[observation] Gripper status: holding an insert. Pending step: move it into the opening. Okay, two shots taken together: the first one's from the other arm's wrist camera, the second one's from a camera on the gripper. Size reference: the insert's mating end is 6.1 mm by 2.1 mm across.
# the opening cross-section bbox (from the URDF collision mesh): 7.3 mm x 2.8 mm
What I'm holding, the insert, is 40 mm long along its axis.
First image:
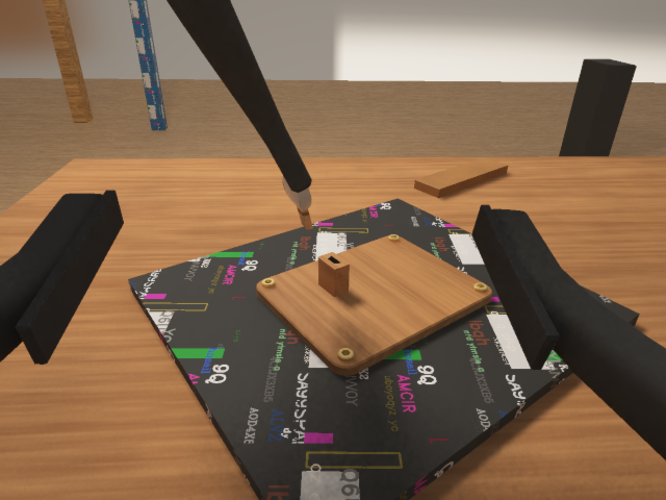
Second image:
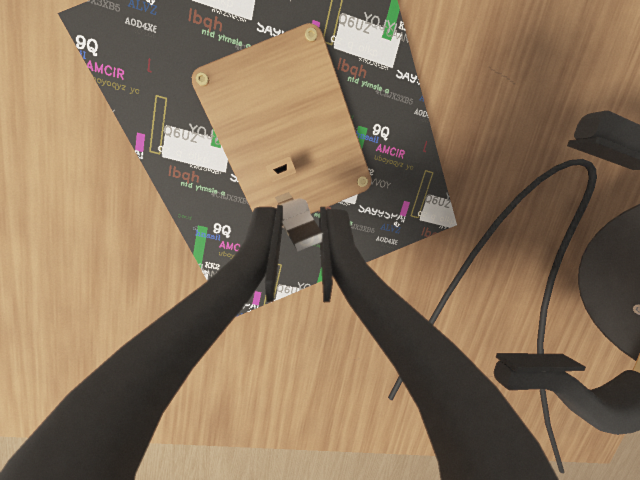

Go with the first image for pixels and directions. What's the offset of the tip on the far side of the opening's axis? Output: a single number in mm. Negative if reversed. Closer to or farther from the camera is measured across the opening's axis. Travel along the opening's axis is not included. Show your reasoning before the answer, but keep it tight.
Tip at (306, 226), opening at (333, 260)
Gap along the axis ≈ 17.3 mm
Pushed straight in, it lands at (307, 264)
Its miss has a component of 4.2 px nearer to the camera
Scale that way ≈ 1.26 px/mm
Offset = 4.2 / 1.26 = 3.3 mm
Answer: -3.3

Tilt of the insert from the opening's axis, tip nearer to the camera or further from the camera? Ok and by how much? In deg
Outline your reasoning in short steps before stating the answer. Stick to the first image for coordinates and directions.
Tip at (306, 226)
10 mm back along its center line: (301, 206)
If it were straight, that would be at (306, 202)
The difference has a component of 2.9 px nearer to the camera
At about 1.09 px/mm, that's 2.9 / 1.09 = 2.7 mm
Its rear end leans asin(2.7 / 10) = 16° that way, so its tip points further from the camera
Answer: further, 16°

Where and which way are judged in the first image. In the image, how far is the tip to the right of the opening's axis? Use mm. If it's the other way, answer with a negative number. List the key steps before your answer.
Tip at (306, 226), opening at (333, 260)
Gap along the axis ≈ 17.3 mm
Pushed straight in, it lands at (307, 264)
Its miss has a component of 26.1 px to the left
Scale that way ≈ 2.46 px/mm
Offset = 26.1 / 2.46 = 10.6 mm
Answer: -10.6

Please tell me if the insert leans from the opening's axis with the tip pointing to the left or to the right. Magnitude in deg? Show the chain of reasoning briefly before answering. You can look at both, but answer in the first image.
Tip at (306, 226)
10 mm back along its center line: (301, 206)
If it were straight, that would be at (306, 202)
The difference has a component of 5.0 px to the left
At about 2.69 px/mm, that's 5.0 / 2.69 = 1.9 mm
Its rear end leans asin(1.9 / 10) = 11° that way, so its tip points to the right
Answer: right, 11°
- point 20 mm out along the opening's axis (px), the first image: (334, 216)
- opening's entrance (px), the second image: (281, 169)
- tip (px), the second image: (282, 196)
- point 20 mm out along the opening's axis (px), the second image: (278, 168)
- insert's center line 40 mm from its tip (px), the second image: (309, 242)
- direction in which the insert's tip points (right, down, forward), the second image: [-0.32, -0.45, 0.84]
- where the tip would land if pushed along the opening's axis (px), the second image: (283, 193)
